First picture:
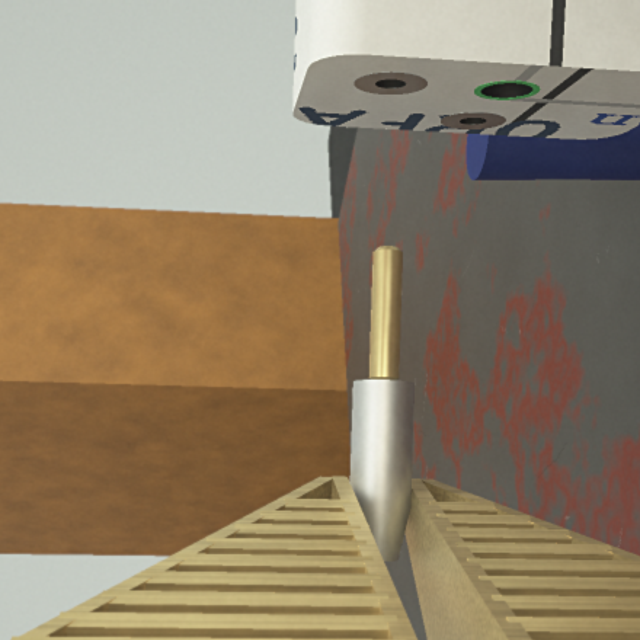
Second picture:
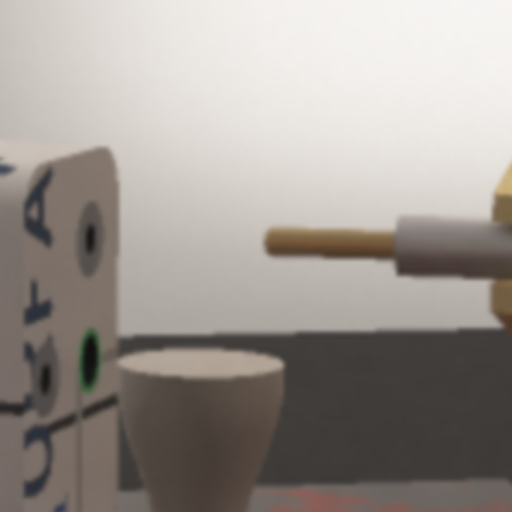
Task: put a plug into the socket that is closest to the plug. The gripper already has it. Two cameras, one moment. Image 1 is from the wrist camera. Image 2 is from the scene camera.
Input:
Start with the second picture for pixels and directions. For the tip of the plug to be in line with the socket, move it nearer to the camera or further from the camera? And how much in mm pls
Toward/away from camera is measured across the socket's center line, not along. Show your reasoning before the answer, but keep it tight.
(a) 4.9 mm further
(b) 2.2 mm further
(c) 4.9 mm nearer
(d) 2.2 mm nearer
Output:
The second picture: leading end at [265, 241], socket at [90, 239]
The first picture: leading end at [388, 248], socket at [390, 83]
Let g be the gap along the axis, d the offset away from the second picture's camera, and s the offset downward in the second picture
s ≈ -1.1 mm
In the second picture it looks 23.3 mm out along the axis: 0.94 g + 0.35 d = 23.3
In the first picture it looks 20.6 mm out along the axis: 0.96 g - 0.27 d + 0.09 s = 20.6
Solving: g = 22.9 mm, d = 4.9 mm
Final answer: c
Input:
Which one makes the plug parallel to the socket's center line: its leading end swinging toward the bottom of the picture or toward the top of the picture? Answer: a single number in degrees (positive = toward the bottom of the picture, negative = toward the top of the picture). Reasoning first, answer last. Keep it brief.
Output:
Leading end at [265, 241]
30 mm back along its center line: [489, 248]
If it were straight, that would be at [483, 254]
The difference has a component of 6.3 px toward the top of the picture
At about 7.68 px/mm, that's 6.3 / 7.68 = 0.8 mm
Its back end leans asin(0.8 / 30) = 2° that way, so its leading end points toward the bottom of the picture
Final answer: -2
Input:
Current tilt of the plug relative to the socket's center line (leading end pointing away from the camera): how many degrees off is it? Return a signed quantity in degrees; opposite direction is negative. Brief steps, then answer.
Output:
If it were straight, the plug would be seen about 72° from end-on
It's seen about 78° from end-on
Its back end leans 78 - 72 = 6° further from the camera, so its leading end points nearer to the camera
Final answer: -6
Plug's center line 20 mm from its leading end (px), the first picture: [383, 397]
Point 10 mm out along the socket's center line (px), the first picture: [387, 158]
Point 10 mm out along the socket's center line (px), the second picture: [160, 243]
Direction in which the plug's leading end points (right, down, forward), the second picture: [-0.98, -0.05, 0.18]
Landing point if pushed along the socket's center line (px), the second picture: [103, 231]
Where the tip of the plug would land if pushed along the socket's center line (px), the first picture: [395, 71]
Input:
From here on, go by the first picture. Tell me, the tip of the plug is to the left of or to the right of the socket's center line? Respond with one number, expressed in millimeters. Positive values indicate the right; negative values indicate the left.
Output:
0.5
